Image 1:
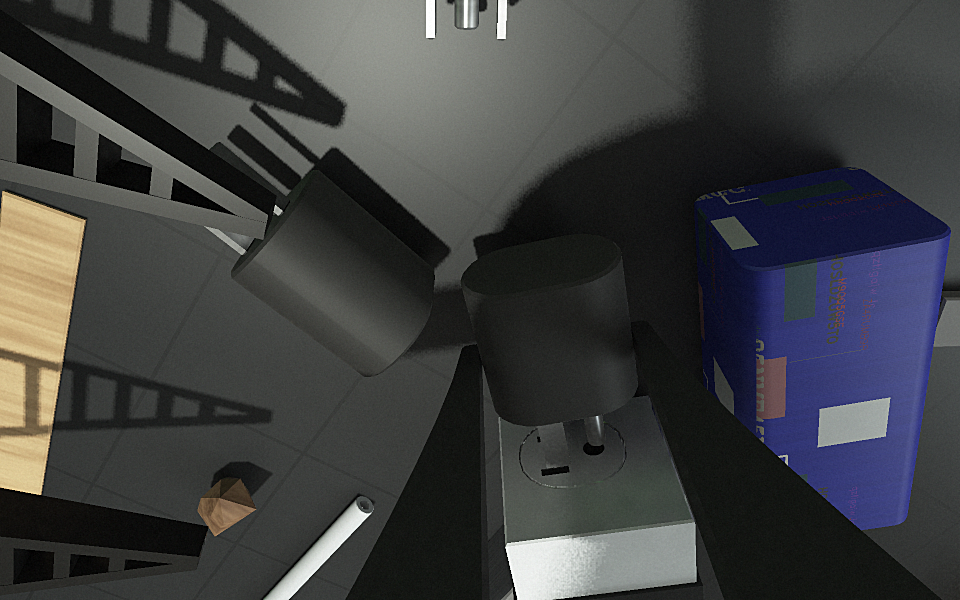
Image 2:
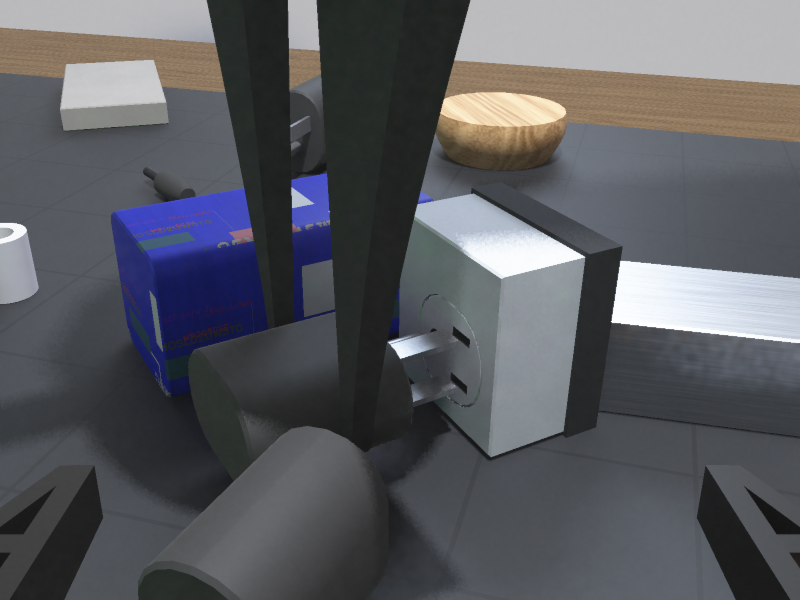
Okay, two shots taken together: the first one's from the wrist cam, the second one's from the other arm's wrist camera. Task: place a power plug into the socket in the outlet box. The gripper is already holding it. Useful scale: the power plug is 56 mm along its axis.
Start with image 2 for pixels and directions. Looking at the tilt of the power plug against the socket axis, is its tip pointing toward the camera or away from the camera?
away
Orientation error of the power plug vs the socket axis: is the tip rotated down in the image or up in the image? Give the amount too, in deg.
up, 1.4 degrees
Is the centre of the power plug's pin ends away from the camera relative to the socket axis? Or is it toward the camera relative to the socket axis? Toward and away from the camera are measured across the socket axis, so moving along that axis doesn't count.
away
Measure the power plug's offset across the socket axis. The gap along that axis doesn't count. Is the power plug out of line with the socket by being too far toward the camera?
No
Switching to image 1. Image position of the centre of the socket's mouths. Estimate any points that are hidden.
(571, 451)
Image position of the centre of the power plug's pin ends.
(575, 444)
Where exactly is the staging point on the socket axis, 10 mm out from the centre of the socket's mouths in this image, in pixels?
(567, 422)
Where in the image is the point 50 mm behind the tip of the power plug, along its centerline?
(543, 284)
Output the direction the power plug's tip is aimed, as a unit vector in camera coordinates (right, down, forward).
[0.22, 0.84, 0.49]
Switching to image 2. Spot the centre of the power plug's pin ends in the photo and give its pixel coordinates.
(439, 350)
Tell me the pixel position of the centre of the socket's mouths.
(448, 350)
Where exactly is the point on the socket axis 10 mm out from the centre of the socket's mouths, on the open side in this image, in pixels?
(412, 360)
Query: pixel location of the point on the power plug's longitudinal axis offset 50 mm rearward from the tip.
(242, 411)
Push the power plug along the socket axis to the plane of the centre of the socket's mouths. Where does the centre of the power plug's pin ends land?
(445, 348)
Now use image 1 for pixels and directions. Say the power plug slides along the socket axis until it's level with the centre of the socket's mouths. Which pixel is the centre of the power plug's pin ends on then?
(576, 450)
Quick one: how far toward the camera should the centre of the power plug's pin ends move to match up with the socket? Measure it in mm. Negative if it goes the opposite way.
0.1
